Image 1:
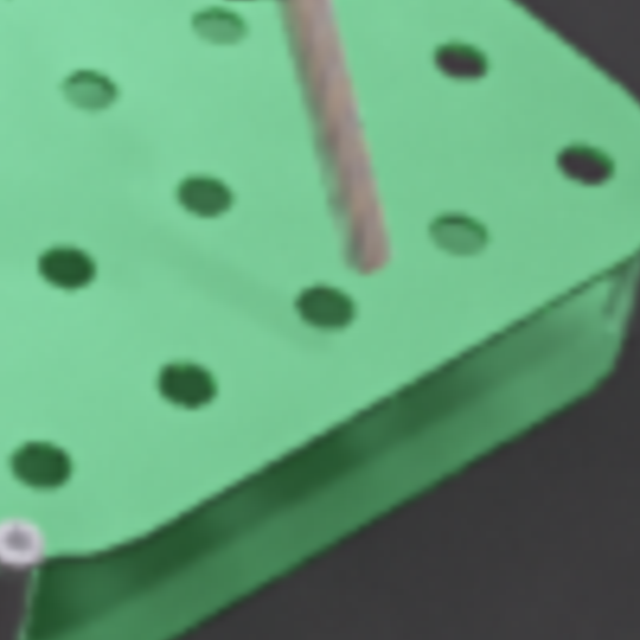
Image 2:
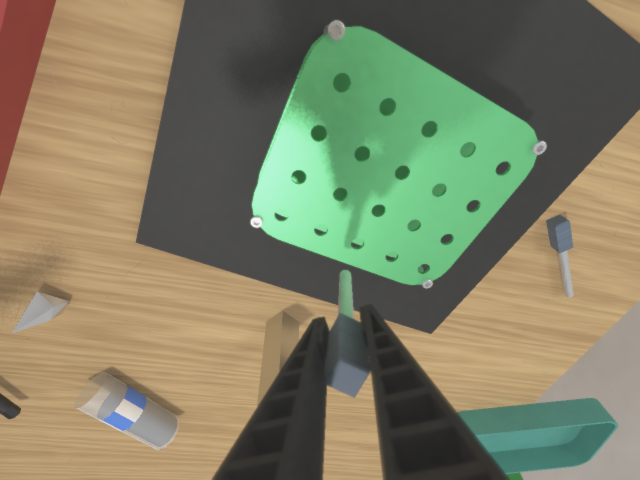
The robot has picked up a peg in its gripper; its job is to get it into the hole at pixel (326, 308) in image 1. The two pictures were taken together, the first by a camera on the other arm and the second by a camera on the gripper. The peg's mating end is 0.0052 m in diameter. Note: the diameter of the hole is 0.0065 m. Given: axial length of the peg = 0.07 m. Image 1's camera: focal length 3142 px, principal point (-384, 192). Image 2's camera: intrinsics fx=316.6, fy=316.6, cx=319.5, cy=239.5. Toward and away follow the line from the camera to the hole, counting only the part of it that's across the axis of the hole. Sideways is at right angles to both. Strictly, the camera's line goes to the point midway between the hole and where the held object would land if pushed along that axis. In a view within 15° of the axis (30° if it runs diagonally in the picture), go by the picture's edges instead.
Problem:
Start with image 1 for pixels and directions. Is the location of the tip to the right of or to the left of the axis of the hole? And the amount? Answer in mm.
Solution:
Right, 2.8 mm
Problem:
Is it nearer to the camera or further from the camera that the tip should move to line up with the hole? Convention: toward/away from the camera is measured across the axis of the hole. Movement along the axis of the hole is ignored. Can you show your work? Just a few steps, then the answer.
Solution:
Image 1: tip at (368, 259), hole at (326, 308)
Image 2: tip at (345, 274), hole at (357, 244)
Let g be the gap along the axis, d the offset away from image 1's camera, and s the offset to the right in image 1
s ≈ 2.8 mm
In image 1 it looks 5.9 mm out along the axis: 0.69 g + 0.73 d = 5.9
In image 2 it looks -9.1 mm across the axis (right is positive): 0.99 d - 0.12 s = -9.1
Solving: g = 17.9 mm, d = -8.9 mm
Answer: Further
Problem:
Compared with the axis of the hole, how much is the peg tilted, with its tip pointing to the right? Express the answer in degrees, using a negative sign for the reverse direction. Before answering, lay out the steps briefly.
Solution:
Tip at (368, 259)
30 mm back along its center line: (315, 47)
If it were straight, that would be at (429, 46)
The difference has a component of 109.6 px to the left
At about 10.74 px/mm, that's 109.6 / 10.74 = 10.2 mm
Its tail end leans asin(10.2 / 30) = 20° that way, so its tip points to the right
Answer: 20
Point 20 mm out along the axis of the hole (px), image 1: (361, 180)
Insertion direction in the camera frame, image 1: [-0.02, 0.69, 0.73]
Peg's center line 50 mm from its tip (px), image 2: (346, 333)
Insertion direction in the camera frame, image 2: [-0.06, -0.54, 0.84]
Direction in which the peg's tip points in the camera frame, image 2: [0.07, -0.24, 0.97]
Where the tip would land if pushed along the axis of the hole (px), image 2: (340, 251)
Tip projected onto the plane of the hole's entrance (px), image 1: (335, 373)
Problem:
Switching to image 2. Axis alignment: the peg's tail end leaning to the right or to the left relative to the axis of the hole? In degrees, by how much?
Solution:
Left, 3°
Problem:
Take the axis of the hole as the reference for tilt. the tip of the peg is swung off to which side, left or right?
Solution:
right
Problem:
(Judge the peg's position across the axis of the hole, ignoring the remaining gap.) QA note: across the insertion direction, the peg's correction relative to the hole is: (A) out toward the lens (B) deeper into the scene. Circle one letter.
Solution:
A
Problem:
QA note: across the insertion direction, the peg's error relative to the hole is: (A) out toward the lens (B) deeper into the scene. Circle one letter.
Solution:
B
